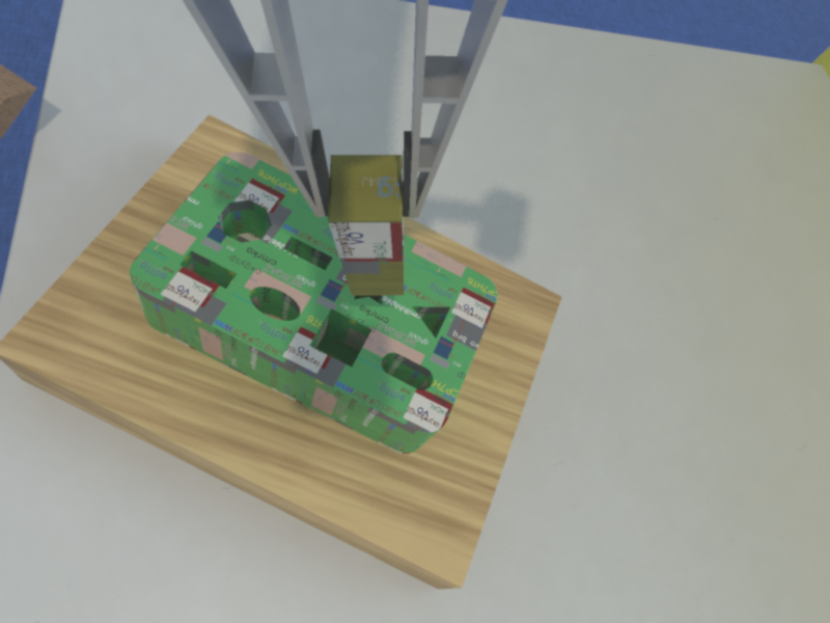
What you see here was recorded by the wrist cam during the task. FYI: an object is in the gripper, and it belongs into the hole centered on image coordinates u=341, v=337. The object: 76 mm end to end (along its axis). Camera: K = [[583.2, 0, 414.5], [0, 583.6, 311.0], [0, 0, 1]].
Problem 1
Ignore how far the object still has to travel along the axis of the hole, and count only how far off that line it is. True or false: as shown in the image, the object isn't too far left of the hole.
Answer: True
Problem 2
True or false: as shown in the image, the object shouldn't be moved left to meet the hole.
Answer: False
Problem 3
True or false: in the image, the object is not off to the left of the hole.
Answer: True
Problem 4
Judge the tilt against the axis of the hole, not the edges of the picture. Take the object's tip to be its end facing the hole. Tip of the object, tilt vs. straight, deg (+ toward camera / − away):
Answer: -13.7°
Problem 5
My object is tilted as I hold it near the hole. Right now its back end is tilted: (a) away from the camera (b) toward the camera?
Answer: b
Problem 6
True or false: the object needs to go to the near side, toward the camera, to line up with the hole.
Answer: True
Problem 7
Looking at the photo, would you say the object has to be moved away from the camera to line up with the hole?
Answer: No
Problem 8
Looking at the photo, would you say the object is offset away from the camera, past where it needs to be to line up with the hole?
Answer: Yes
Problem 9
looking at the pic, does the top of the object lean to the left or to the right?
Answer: left
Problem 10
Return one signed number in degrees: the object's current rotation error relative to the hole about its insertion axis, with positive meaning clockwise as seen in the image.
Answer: -25.1
